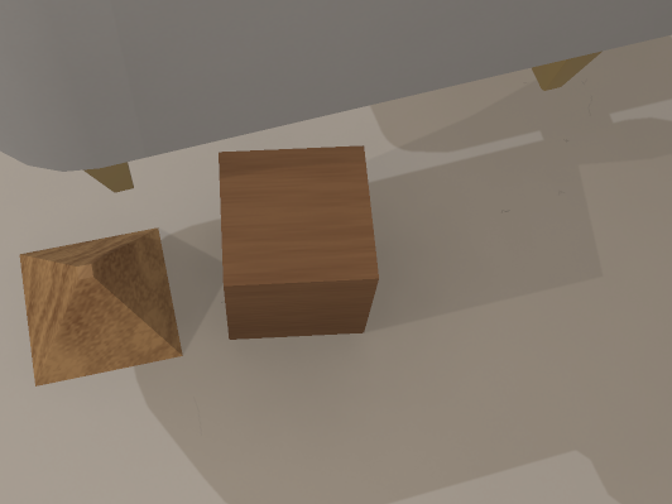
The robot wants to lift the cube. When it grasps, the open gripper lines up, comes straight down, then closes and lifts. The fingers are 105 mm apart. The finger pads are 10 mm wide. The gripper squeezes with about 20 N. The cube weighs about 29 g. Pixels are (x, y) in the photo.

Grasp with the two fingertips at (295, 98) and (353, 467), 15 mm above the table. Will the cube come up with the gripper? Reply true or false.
true
